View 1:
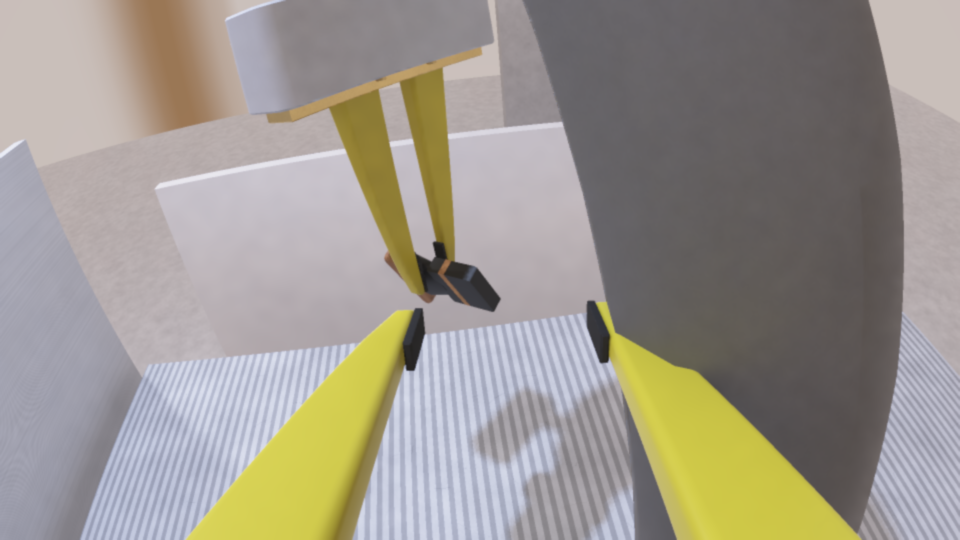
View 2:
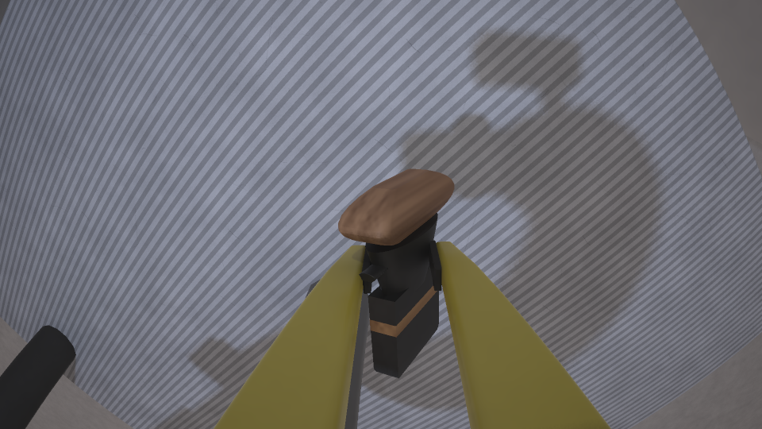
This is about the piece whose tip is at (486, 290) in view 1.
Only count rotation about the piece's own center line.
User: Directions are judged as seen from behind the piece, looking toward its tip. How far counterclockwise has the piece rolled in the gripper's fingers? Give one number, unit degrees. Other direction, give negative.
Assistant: -28
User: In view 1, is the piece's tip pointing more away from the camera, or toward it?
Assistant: toward
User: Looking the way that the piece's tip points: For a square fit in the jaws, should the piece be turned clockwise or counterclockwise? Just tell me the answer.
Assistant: counterclockwise
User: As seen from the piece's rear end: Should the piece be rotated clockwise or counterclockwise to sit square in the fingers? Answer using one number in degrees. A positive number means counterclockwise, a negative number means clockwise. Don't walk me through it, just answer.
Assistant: 28
